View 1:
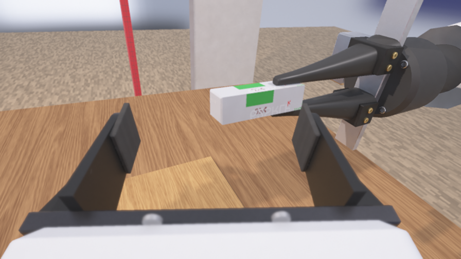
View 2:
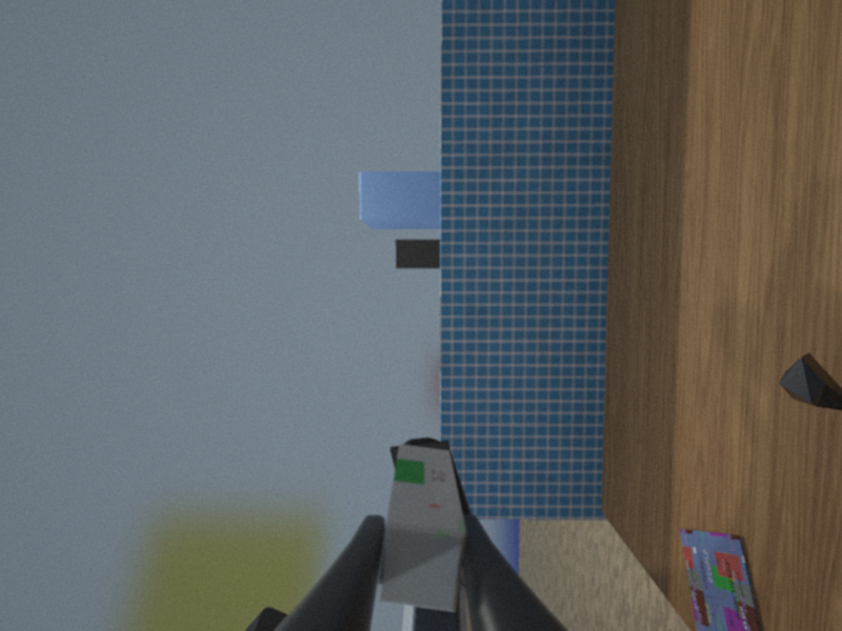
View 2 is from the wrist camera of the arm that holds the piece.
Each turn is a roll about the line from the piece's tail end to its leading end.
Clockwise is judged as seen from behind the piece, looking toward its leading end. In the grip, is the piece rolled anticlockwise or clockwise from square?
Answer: clockwise
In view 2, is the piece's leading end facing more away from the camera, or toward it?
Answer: away
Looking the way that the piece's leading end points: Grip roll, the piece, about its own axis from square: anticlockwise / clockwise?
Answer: clockwise
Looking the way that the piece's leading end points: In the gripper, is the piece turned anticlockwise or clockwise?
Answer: clockwise
